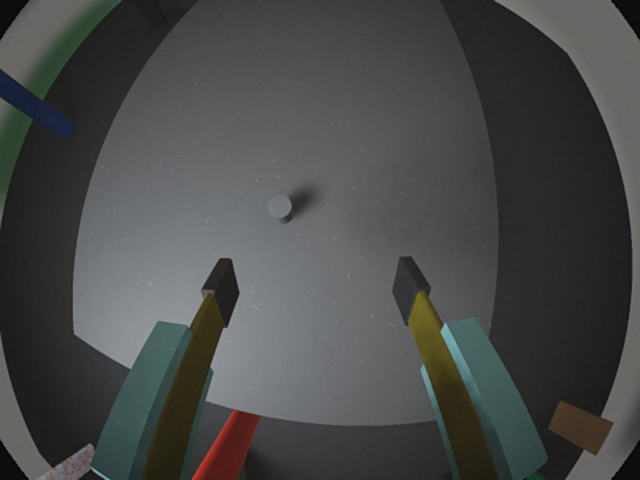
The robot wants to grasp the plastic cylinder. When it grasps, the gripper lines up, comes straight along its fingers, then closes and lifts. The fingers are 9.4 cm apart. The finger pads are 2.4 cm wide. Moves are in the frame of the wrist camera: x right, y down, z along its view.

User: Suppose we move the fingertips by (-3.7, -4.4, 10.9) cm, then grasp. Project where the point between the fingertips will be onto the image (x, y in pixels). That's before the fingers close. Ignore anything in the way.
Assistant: (282, 218)

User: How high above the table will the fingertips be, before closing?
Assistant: 1.9 cm

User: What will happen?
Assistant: It's held firmly, and lifts cleanly.

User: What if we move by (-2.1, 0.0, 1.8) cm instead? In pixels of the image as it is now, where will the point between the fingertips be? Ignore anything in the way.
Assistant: (284, 272)

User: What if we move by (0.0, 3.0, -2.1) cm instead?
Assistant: (315, 341)

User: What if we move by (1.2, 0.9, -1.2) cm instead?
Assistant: (337, 298)

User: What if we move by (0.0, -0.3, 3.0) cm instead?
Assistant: (316, 266)
